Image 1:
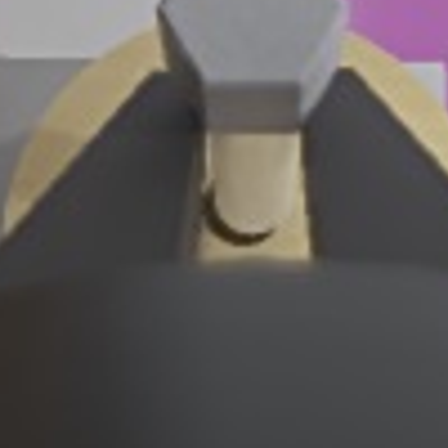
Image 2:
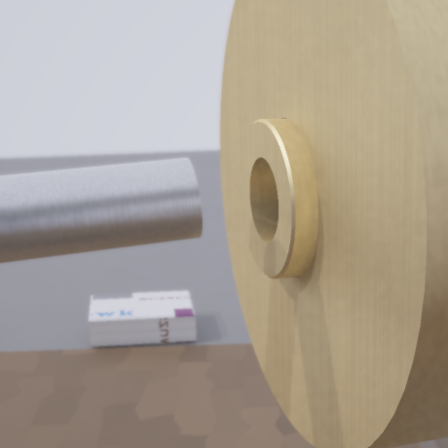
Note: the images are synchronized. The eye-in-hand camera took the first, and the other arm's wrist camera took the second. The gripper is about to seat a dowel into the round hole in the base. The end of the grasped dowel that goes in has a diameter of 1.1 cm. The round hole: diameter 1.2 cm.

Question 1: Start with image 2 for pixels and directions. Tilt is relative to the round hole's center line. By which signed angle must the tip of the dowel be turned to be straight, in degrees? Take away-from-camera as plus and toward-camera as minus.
+6°

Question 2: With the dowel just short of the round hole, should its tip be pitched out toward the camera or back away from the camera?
Back away from the camera

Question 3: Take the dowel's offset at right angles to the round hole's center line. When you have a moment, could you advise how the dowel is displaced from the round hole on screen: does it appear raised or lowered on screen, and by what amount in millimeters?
Raised, 1 mm
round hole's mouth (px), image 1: (242, 206)
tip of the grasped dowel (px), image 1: (253, 196)
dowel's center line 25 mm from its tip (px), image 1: (253, 146)
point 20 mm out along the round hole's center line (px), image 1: (253, 183)
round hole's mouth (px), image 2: (263, 200)
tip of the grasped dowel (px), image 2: (193, 197)
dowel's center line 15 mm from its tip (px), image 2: (77, 211)
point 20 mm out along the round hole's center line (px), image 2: (118, 208)
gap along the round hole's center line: 10 mm
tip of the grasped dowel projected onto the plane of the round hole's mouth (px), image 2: (263, 194)
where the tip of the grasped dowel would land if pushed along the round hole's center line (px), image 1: (248, 207)
